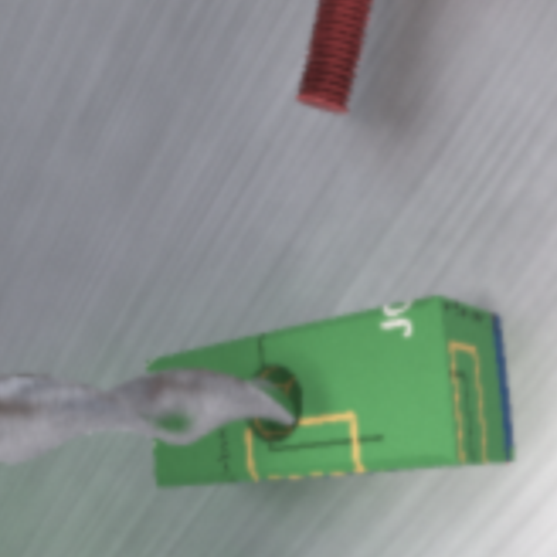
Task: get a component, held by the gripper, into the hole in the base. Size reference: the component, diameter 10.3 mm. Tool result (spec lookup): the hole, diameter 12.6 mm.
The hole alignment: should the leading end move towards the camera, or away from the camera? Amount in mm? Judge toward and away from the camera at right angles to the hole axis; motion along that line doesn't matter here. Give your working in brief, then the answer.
Leading end at (272, 401), hole at (269, 403)
Gap along the axis ≈ 10.6 mm
Pushed straight in, it lands at (313, 403)
Its miss has a component of 44.0 px towards the camera
Scale that way ≈ 5.01 px/mm
Offset = 44.0 / 5.01 = 8.8 mm
Answer: Away, 8.8 mm
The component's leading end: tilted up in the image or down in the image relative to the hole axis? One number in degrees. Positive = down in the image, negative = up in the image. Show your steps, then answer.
Leading end at (272, 401)
30 mm back along its center line: (110, 411)
If it were straight, that would be at (123, 393)
The difference has a component of 18.2 px down in the image
At about 8.08 px/mm, that's 18.2 / 8.08 = 2.3 mm
Its rear end leans asin(2.3 / 30) = 4° that way, so its leading end points up in the image
Answer: -4
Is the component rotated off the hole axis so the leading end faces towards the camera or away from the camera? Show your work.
If it were straight, the component would be seen about 37° from end-on
It's seen about 42° from end-on
Its rear end leans 42 - 37 = 5° away from the camera, so its leading end points towards the camera
Answer: Towards
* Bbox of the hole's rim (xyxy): [239, 364, 300, 442]
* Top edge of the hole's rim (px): (270, 364)
